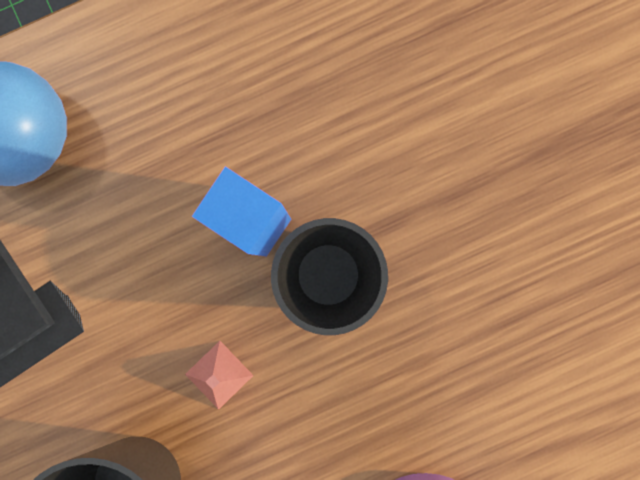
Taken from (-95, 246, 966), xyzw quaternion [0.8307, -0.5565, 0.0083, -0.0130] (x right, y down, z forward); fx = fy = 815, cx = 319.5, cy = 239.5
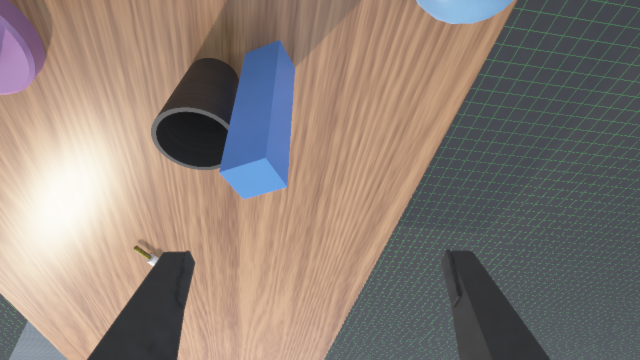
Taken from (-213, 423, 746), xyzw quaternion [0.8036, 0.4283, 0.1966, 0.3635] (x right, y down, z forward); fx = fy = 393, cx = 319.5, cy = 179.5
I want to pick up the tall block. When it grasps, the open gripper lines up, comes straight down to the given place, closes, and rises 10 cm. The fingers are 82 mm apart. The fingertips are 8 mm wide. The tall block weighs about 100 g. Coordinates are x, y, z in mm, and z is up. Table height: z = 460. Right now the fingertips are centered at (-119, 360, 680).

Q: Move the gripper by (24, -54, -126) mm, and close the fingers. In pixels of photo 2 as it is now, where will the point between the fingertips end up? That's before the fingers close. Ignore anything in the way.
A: (268, 121)

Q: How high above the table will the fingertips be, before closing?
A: 94 mm

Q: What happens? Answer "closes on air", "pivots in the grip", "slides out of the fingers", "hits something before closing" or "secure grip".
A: secure grip

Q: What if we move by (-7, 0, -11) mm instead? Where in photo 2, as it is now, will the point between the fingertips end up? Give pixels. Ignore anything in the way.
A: (305, 216)

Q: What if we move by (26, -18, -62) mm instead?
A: (316, 177)

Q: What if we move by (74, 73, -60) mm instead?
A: (536, 165)

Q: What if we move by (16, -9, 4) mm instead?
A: (320, 292)

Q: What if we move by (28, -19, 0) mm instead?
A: (318, 299)

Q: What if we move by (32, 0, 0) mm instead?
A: (365, 292)

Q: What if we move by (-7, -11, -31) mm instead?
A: (283, 186)
